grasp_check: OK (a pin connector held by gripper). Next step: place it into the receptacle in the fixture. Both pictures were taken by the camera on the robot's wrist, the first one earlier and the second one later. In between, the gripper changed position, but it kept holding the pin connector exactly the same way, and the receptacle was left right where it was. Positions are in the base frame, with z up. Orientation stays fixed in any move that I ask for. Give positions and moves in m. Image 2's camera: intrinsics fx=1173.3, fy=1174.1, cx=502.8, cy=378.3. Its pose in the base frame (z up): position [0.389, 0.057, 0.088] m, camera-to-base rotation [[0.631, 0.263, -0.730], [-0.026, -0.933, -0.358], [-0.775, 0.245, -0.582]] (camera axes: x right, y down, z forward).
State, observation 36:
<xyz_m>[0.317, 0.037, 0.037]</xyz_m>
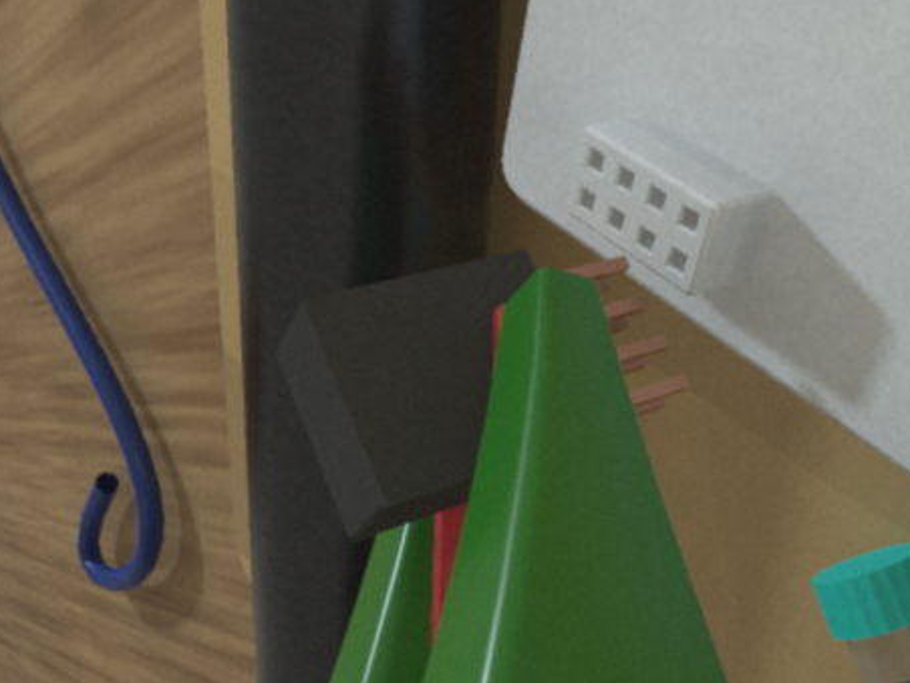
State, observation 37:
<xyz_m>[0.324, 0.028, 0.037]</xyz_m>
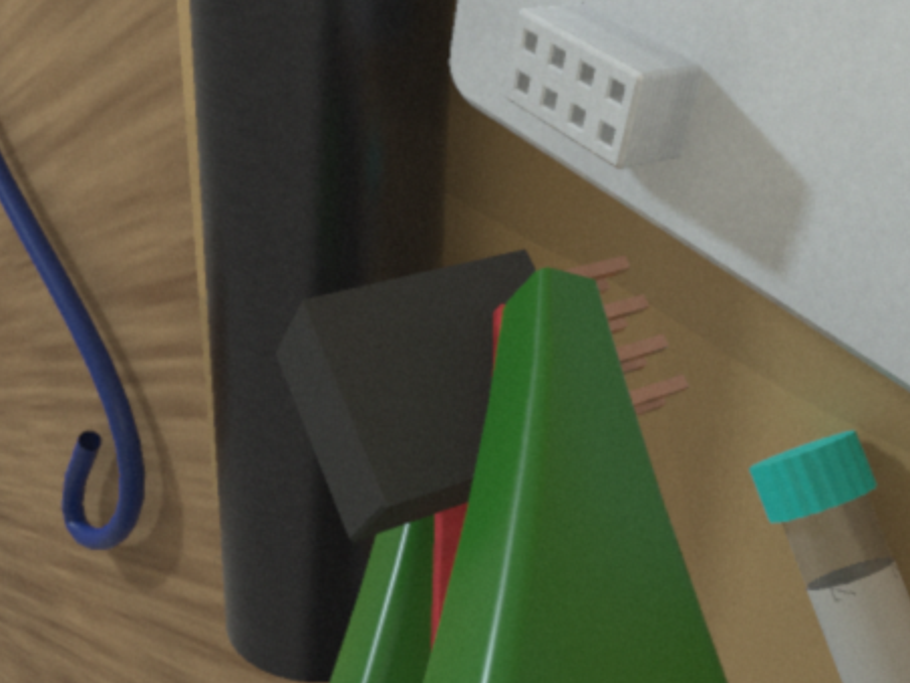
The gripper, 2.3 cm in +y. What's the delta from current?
[0.000, 0.023, 0.000]

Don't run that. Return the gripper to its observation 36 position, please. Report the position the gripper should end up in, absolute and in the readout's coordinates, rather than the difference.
[0.317, 0.037, 0.037]
